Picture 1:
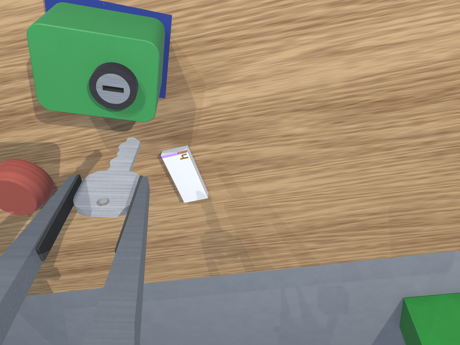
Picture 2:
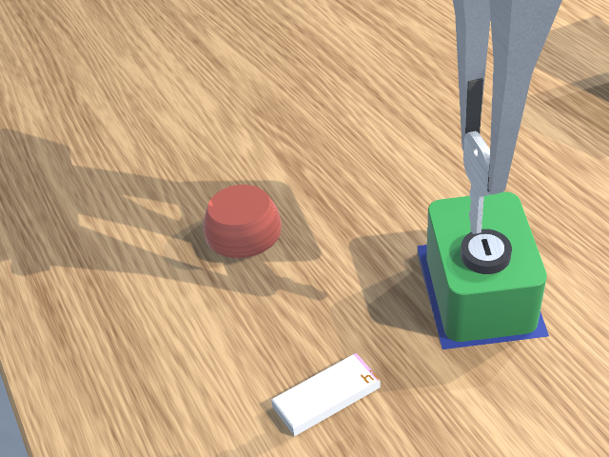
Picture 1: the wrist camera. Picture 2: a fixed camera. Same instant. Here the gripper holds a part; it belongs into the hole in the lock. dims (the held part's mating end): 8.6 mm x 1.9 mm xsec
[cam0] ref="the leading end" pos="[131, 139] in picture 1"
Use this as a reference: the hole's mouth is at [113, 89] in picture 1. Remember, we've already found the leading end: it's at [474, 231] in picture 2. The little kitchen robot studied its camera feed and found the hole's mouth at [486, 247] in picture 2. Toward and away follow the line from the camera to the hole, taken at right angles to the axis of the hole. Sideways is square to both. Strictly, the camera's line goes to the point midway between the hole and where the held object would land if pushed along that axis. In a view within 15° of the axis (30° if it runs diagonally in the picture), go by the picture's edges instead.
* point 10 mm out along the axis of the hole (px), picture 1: [108, 99]
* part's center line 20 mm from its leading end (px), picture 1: [119, 168]
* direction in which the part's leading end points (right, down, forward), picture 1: [0.01, -0.62, 0.79]
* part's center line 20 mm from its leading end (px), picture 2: [476, 191]
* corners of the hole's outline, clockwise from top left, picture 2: [480, 239], [486, 238], [491, 255], [486, 255]
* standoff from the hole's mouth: 24.0 mm
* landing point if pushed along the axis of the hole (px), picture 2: [470, 271]
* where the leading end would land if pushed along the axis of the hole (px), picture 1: [139, 110]

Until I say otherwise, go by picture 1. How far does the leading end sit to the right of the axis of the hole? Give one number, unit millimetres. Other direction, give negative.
13.6

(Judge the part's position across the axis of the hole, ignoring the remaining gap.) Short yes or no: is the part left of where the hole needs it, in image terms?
No

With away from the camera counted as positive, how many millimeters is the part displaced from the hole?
5.8 mm

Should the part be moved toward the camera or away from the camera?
toward the camera

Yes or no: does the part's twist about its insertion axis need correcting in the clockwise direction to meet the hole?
Yes

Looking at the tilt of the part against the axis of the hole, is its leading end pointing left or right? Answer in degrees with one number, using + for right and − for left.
4

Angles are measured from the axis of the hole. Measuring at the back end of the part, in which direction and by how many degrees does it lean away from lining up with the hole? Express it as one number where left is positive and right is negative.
+4°
